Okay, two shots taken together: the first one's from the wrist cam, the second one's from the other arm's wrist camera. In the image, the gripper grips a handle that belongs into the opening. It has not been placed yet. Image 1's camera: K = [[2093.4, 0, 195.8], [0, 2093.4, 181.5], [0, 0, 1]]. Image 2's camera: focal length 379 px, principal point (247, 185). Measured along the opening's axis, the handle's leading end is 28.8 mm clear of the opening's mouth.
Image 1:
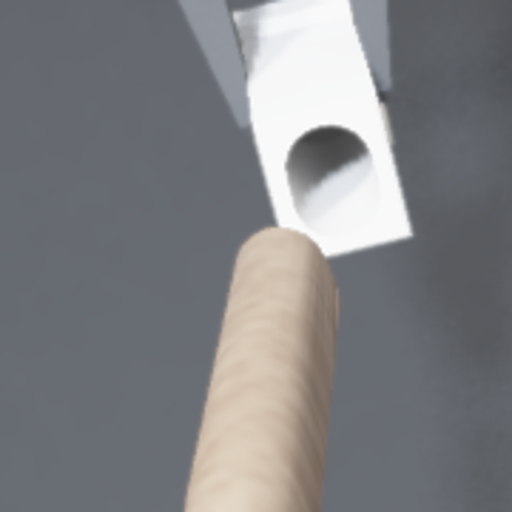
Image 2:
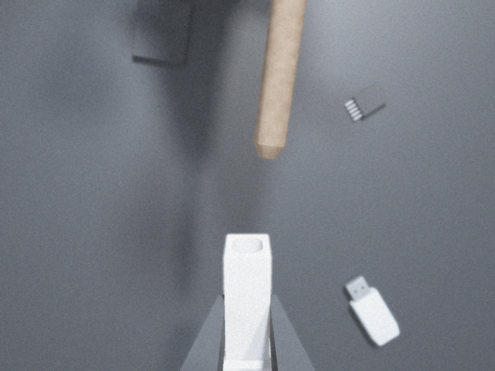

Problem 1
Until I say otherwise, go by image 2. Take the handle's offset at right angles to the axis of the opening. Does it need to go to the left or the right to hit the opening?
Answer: left

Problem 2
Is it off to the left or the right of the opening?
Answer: right

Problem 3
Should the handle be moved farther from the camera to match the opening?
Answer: Yes

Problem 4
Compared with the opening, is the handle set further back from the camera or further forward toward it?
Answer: Further forward

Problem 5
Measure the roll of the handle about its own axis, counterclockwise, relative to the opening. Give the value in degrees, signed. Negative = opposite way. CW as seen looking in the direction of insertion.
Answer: 6

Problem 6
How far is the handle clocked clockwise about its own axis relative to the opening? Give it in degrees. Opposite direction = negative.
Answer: -6

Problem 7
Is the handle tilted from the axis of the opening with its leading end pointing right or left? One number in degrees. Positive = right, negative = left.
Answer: -7

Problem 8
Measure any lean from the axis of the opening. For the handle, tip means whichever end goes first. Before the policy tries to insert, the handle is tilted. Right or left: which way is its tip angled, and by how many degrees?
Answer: Left, 7 degrees
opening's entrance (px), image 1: (332, 181)
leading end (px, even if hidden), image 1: (290, 268)
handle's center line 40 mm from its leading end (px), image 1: (260, 470)
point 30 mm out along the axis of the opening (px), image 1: (354, 278)
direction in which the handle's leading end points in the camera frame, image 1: [0.10, -0.37, 0.92]
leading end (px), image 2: (267, 156)
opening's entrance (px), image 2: (247, 244)
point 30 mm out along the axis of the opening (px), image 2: (247, 151)
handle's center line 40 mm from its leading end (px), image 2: (286, 11)
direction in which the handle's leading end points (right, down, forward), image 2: [-0.12, 0.97, 0.22]
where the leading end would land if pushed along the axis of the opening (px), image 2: (266, 247)
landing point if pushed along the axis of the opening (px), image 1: (277, 176)

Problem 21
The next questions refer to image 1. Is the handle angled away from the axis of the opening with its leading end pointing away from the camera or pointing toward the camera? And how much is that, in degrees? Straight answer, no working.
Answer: toward, 2 degrees

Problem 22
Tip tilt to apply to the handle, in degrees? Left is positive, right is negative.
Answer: +7°

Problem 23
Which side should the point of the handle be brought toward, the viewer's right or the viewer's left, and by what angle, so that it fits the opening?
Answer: The viewer's left, 7°
